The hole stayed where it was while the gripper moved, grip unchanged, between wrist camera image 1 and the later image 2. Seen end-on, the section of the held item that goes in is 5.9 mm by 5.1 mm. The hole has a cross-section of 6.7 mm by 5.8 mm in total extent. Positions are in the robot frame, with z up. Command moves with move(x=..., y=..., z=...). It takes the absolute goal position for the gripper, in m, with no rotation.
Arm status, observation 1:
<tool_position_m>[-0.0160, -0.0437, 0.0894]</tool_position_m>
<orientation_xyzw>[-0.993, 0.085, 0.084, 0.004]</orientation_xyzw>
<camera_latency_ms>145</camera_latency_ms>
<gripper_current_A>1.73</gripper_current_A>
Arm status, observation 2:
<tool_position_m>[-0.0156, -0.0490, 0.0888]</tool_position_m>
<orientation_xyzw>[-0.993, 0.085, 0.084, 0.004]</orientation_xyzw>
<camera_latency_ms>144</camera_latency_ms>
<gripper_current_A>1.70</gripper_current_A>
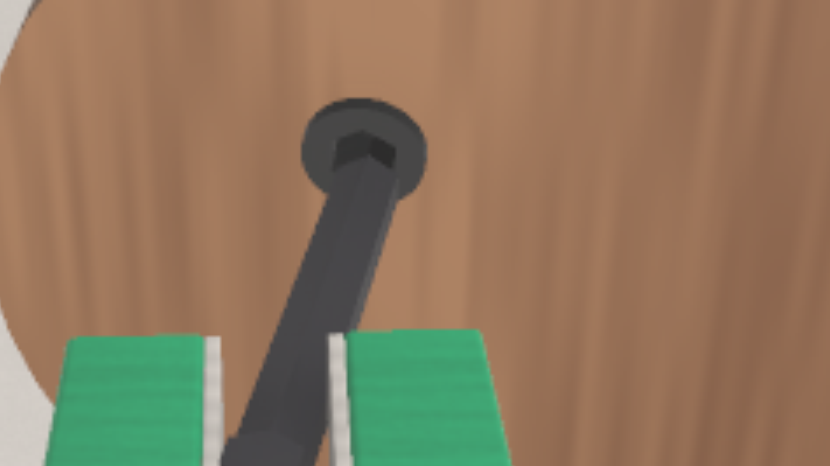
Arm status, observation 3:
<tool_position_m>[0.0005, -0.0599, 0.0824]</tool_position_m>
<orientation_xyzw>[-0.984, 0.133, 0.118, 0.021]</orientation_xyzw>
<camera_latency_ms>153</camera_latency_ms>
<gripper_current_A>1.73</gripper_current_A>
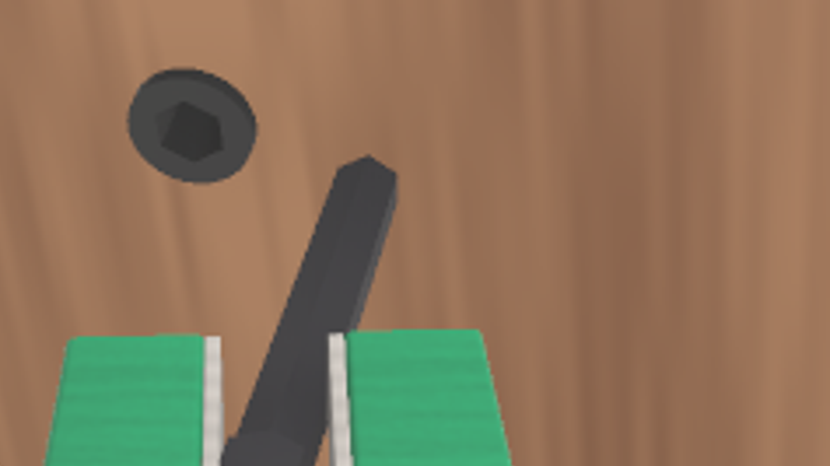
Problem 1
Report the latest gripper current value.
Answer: 1.73 A

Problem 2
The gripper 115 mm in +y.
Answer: move(x=0.0005, y=0.0551, z=0.0824)

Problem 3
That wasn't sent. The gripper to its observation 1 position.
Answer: move(x=-0.0160, y=-0.0437, z=0.0894)
